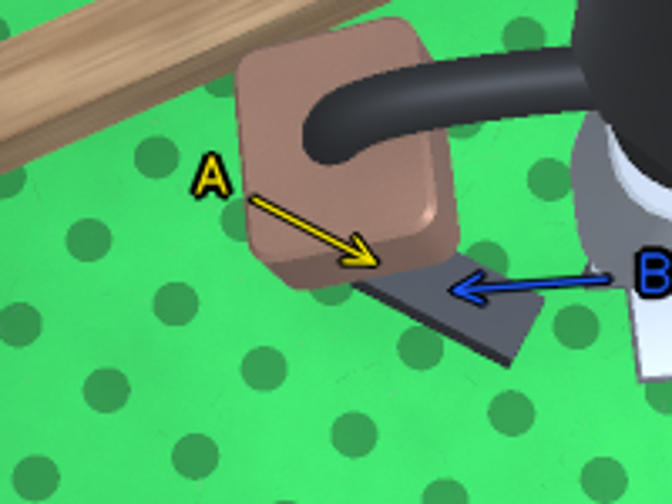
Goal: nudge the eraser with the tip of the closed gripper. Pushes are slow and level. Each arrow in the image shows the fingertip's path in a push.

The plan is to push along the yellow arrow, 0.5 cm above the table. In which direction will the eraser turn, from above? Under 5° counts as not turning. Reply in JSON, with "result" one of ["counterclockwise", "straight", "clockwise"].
{"result": "straight"}
